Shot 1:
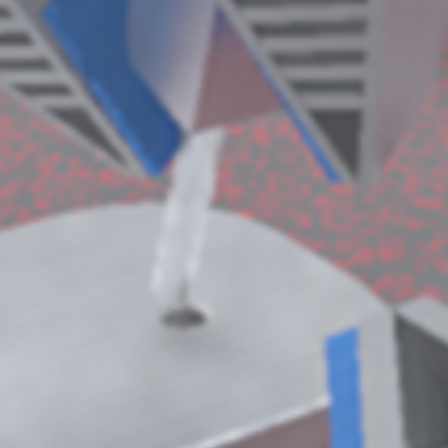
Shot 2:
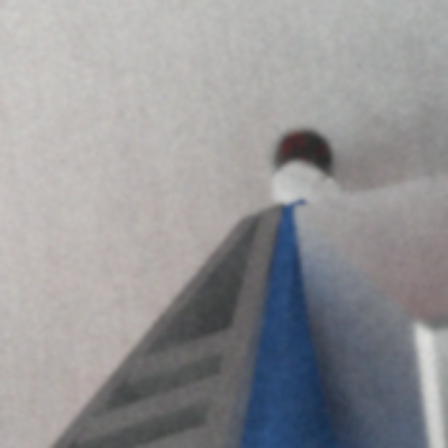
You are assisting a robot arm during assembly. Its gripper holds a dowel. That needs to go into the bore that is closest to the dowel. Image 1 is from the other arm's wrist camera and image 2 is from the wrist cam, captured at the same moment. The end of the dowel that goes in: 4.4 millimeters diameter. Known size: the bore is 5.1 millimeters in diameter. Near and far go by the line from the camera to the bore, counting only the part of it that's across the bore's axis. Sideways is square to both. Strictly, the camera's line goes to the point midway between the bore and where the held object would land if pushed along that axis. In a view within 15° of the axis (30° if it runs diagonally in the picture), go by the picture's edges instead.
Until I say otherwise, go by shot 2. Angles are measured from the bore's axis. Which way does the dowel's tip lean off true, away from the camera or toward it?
Away

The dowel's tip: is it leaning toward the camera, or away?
away

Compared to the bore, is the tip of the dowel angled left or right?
Left.

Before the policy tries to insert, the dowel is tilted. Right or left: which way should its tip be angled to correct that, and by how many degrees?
Right, 18 degrees

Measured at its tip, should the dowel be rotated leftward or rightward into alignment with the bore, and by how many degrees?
Rightward, 18°

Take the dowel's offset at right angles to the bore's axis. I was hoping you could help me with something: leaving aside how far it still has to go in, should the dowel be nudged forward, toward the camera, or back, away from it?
forward
